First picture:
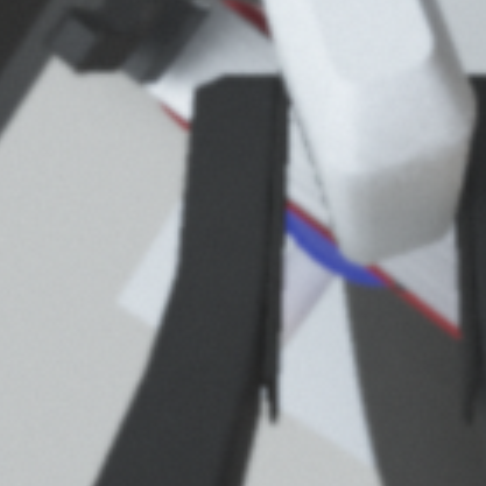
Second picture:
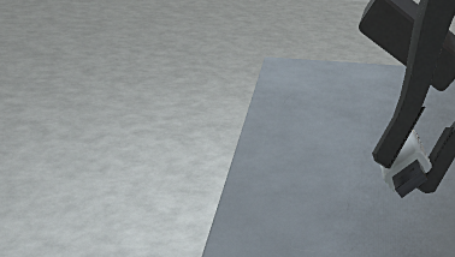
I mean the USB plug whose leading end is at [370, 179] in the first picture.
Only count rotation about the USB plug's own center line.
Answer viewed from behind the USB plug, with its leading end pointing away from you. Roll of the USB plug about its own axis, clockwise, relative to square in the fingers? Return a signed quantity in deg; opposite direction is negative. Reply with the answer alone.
-19
